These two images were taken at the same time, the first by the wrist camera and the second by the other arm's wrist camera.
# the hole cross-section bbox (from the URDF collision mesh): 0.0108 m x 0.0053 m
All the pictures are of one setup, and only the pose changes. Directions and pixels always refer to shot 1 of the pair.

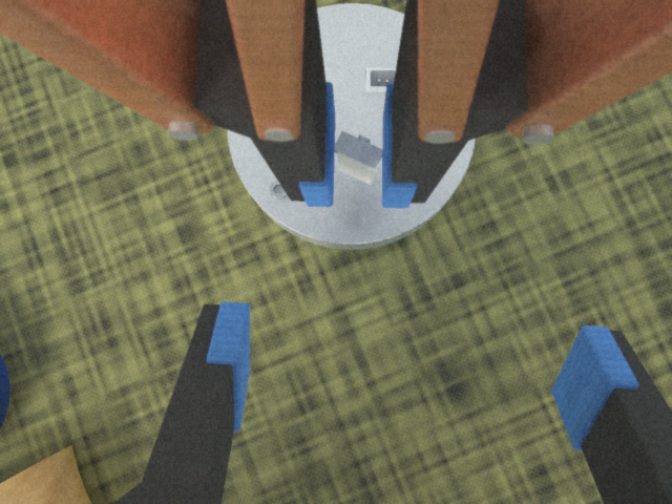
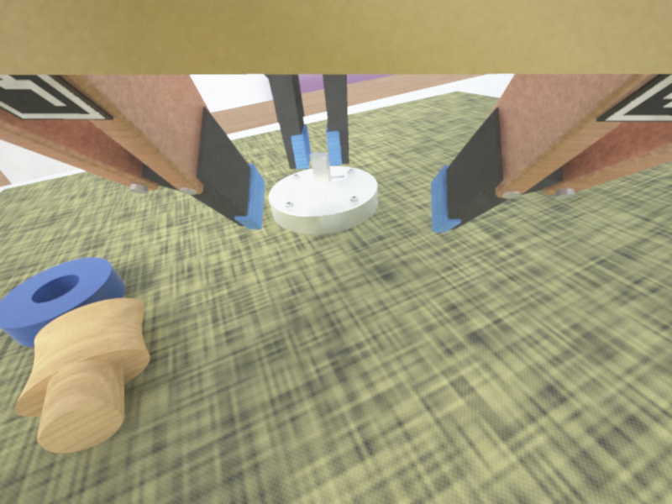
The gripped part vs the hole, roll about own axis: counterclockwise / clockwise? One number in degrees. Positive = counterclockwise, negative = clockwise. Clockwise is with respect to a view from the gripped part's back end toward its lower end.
-25

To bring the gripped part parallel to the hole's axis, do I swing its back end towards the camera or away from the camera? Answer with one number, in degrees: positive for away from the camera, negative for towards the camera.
-2

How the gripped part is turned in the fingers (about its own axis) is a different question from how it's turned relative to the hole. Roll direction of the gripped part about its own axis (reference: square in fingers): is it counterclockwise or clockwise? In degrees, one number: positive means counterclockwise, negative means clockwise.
-25
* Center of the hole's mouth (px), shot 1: (387, 78)

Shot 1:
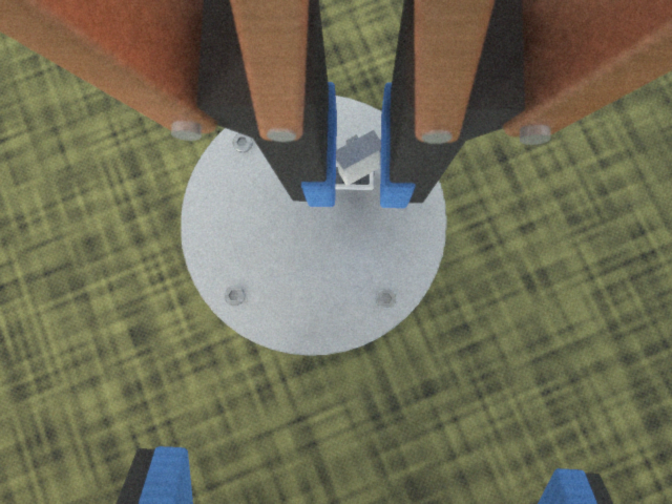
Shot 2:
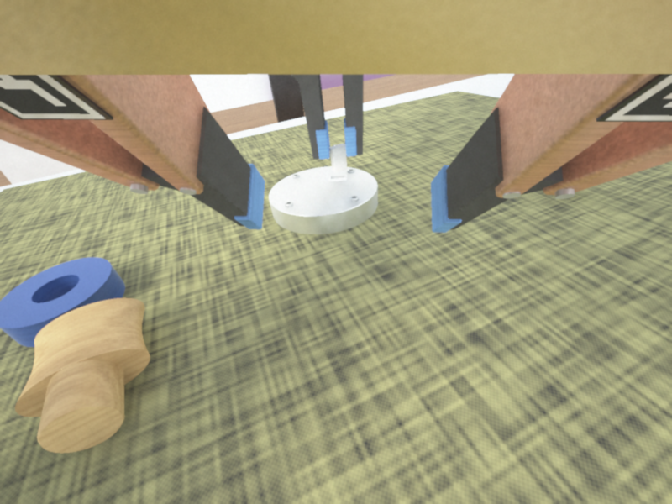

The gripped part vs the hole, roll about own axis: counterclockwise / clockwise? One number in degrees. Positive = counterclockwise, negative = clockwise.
+30

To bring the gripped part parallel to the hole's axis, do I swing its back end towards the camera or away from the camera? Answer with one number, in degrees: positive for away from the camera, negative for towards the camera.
0

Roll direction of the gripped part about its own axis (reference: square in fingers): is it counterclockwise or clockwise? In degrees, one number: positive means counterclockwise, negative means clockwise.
+30
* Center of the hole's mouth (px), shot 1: (351, 175)

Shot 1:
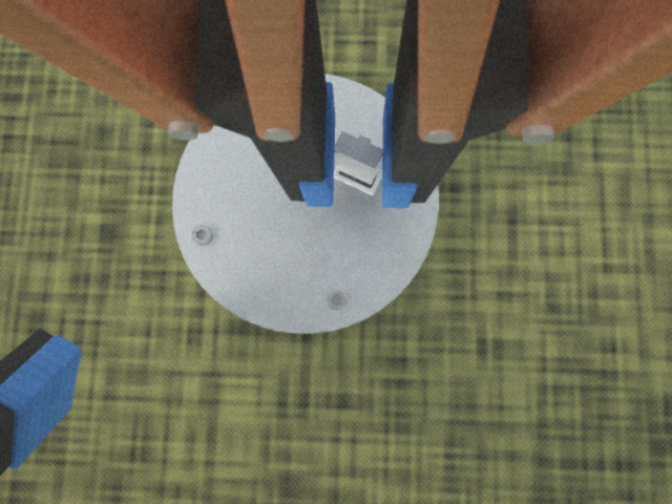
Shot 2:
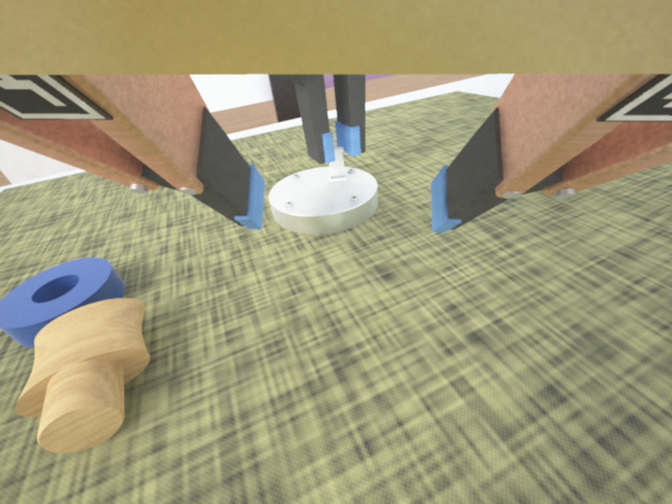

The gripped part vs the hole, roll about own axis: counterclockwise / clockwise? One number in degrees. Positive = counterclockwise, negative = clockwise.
0

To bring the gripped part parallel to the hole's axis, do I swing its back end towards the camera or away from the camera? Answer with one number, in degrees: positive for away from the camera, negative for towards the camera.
0

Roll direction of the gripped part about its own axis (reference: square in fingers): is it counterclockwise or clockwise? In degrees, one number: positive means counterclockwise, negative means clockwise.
-25
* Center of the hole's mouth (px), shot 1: (358, 173)
